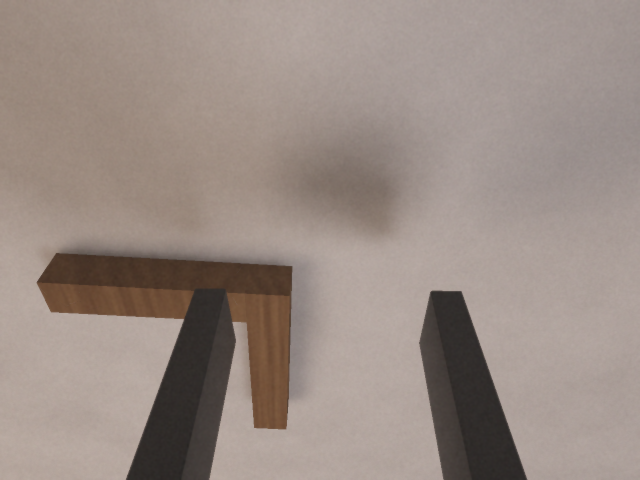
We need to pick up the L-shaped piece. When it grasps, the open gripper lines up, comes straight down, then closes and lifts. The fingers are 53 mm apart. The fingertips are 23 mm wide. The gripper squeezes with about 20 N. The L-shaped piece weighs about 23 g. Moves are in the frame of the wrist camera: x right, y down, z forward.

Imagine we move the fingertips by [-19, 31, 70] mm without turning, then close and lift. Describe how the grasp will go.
It's held firmly, and lifts cleanly.
